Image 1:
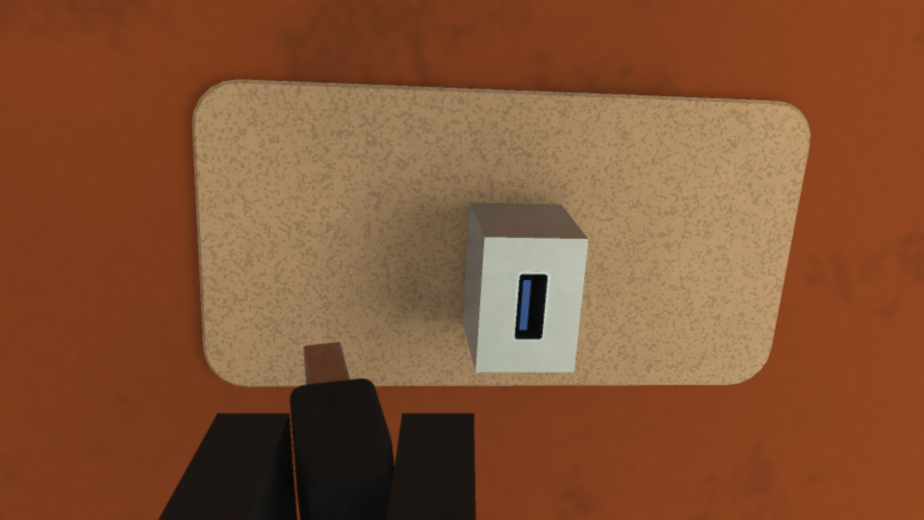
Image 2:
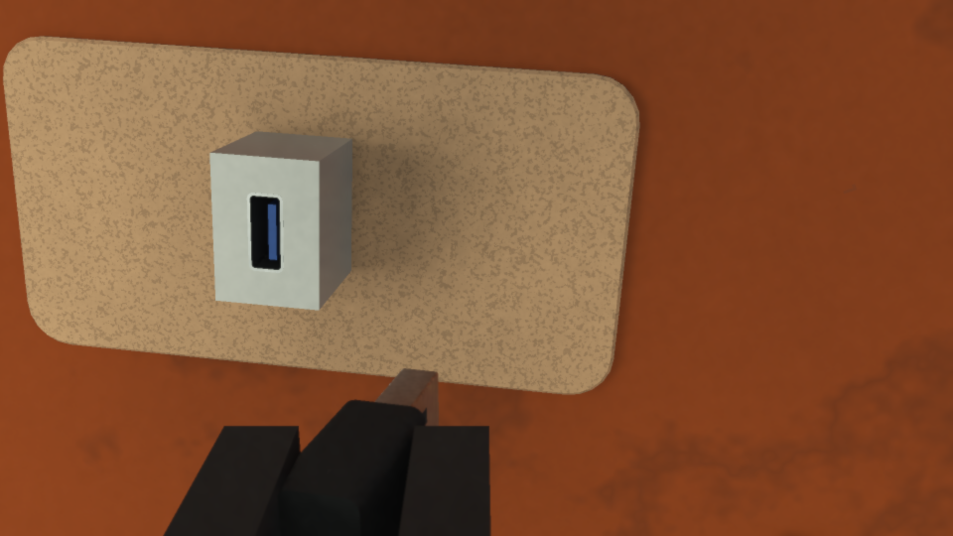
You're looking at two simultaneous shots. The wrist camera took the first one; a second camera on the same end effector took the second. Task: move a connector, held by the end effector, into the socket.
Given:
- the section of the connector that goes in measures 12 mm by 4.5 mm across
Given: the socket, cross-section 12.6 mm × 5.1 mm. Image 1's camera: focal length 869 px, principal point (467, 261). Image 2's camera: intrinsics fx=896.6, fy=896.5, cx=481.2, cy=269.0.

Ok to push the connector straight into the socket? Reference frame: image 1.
Not yet. Tilt the connector's tail end 7.3° left and 2.5° towards the camera, pivoting on its leading end. Turn it 3.2° clockwise, as seen from its tail end. Move the connector 31.8 mm right and 15.6 mm away from the camera. Then push it straight in.
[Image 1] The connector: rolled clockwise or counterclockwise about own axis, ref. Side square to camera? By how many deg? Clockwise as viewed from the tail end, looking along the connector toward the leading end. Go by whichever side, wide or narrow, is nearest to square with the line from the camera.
6.9° clockwise
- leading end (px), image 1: (324, 386)
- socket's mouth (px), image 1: (530, 307)
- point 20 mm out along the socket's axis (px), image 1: (554, 356)
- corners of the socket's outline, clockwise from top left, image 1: (519, 273), (548, 274), (542, 339), (514, 339)
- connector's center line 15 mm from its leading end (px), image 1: (338, 453)
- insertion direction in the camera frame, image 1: [-0.11, -0.34, 0.93]
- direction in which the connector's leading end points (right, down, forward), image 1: [-0.25, -0.35, 0.91]
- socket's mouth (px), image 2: (265, 233)
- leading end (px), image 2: (421, 415)
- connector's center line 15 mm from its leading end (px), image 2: (377, 477)
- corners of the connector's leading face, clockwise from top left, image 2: (402, 367), (438, 371), (439, 462), (404, 457)
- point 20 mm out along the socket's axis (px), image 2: (218, 269)
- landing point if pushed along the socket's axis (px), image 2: (468, 293)
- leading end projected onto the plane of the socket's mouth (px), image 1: (334, 265)
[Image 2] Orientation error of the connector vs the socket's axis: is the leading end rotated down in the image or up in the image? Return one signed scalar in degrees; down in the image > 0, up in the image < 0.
1.1
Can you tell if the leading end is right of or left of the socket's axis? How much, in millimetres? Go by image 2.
34.1 mm right
